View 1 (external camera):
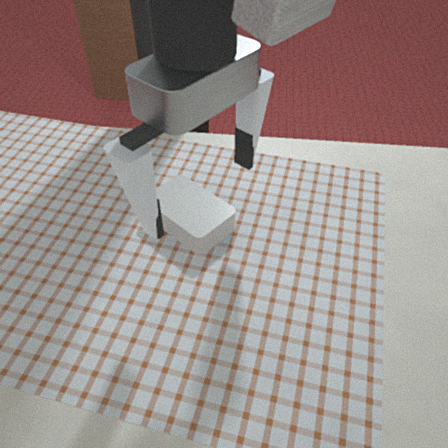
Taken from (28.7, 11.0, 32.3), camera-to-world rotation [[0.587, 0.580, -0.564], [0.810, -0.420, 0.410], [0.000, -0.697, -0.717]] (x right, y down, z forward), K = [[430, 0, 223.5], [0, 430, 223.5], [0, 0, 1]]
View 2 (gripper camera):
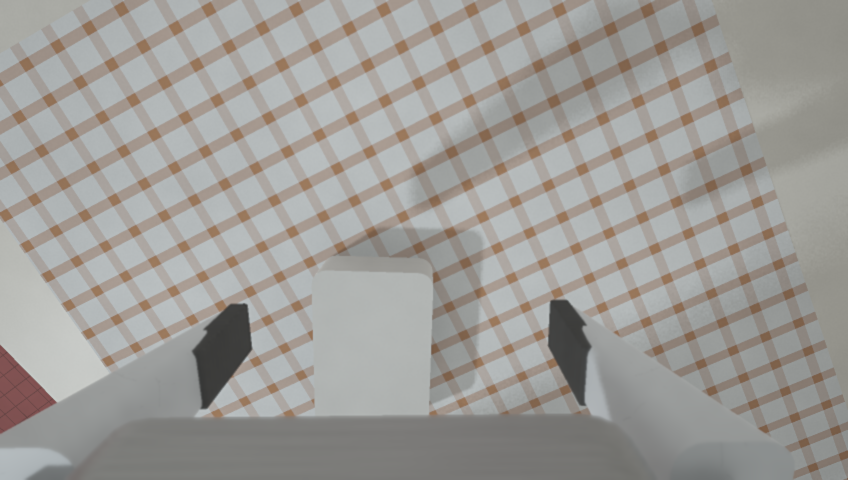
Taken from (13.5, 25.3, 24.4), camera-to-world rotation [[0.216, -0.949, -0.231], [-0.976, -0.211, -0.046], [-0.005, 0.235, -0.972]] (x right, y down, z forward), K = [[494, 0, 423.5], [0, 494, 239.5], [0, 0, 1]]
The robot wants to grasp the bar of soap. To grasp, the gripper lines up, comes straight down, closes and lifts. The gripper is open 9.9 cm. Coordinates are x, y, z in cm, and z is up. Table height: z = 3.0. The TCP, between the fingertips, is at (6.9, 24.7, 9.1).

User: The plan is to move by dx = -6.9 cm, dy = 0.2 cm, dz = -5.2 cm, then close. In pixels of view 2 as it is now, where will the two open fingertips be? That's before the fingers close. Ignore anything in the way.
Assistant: (265, 414) and (477, 412)

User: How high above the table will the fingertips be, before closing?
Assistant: 0.9 cm

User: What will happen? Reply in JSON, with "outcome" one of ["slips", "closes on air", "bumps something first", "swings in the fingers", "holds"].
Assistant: {"outcome": "holds"}
